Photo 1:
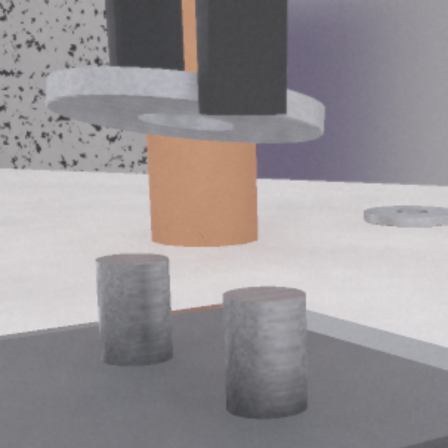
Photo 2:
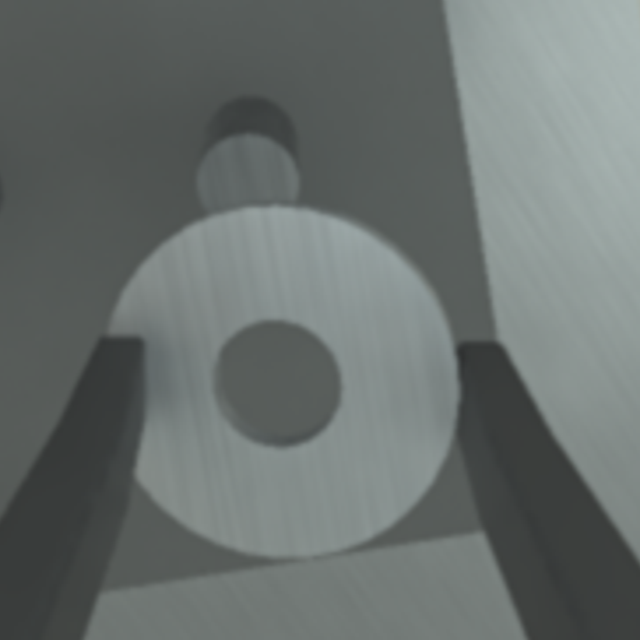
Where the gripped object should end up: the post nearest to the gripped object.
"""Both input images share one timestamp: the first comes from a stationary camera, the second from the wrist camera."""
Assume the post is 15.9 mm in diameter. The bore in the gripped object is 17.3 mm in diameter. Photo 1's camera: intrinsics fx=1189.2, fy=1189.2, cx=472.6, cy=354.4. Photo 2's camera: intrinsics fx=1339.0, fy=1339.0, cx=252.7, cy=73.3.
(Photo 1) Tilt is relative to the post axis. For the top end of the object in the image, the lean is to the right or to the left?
right

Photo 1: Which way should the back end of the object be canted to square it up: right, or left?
It should be canted left.

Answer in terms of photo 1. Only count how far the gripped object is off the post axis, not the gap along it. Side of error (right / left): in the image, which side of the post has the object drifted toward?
Left

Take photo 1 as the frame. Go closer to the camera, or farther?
Farther.

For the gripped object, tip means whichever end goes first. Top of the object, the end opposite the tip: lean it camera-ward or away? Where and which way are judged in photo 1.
Camera-ward
